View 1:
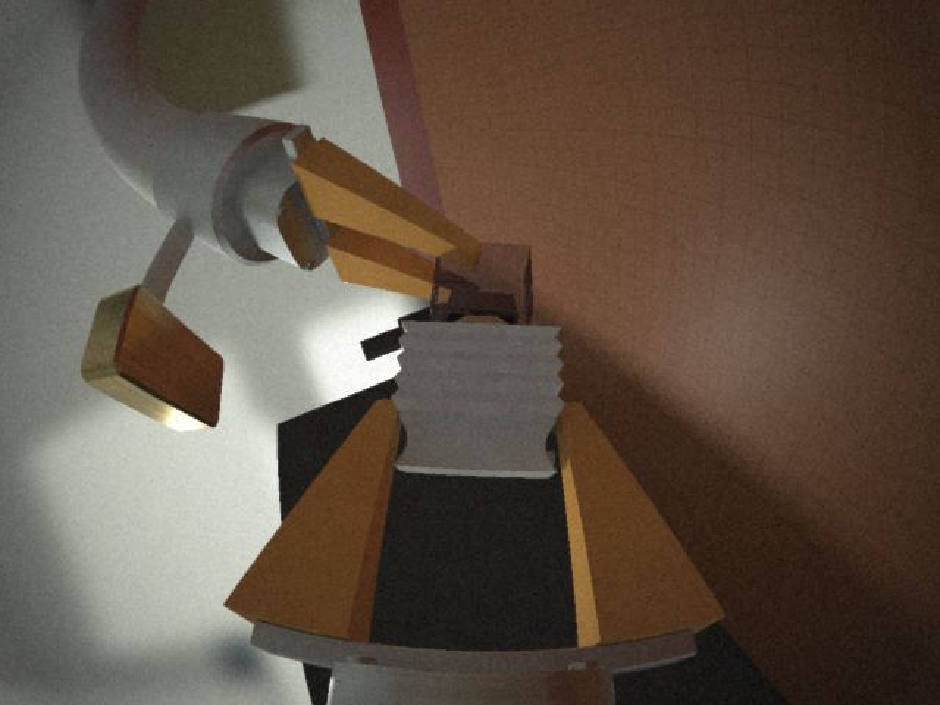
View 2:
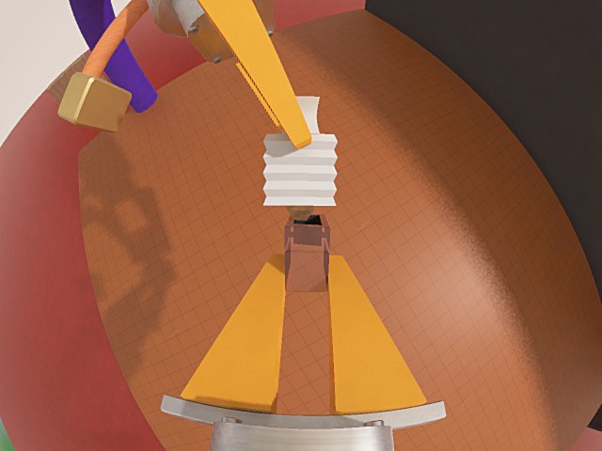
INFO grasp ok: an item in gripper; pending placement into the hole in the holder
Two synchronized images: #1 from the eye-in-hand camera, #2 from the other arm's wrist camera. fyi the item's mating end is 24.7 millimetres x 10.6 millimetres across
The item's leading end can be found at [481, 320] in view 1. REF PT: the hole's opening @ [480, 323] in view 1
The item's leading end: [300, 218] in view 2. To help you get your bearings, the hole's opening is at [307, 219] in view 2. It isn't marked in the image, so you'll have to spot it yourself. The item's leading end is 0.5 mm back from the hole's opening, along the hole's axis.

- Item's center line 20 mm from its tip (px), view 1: [479, 379]
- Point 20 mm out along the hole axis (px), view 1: [478, 381]
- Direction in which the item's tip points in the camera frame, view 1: [0.05, -0.90, 0.42]
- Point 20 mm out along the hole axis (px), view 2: [308, 173]
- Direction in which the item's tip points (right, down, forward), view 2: [-0.01, 0.98, 0.20]
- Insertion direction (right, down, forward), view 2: [-0.01, 0.98, 0.20]
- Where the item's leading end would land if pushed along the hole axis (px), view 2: [300, 219]
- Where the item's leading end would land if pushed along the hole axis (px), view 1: [481, 318]
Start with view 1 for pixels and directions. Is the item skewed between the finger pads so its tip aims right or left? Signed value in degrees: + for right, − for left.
1
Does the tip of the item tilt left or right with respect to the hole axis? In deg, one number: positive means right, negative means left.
0
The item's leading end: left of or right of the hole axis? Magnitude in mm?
0.2 mm right
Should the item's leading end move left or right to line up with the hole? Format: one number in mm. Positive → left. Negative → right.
0.2
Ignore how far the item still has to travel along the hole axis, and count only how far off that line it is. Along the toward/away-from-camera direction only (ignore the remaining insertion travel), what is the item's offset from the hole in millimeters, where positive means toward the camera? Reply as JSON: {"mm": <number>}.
{"mm": 3.4}
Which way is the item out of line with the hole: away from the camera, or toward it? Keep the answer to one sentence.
It is out of line toward the camera.
